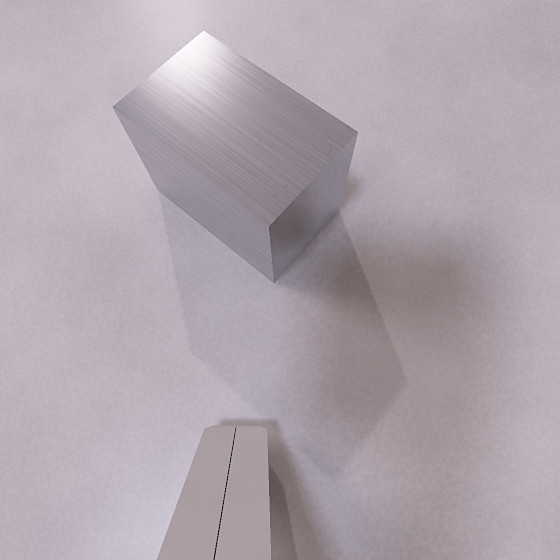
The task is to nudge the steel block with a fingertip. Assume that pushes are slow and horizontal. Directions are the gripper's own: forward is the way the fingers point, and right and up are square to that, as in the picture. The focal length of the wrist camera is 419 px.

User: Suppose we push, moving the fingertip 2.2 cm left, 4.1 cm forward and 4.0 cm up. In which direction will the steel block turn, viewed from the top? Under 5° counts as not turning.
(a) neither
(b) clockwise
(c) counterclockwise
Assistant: b

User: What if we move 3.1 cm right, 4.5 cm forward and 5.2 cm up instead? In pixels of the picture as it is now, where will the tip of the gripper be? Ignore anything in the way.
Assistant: [375, 136]

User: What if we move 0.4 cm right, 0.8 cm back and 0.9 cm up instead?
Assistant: [251, 435]
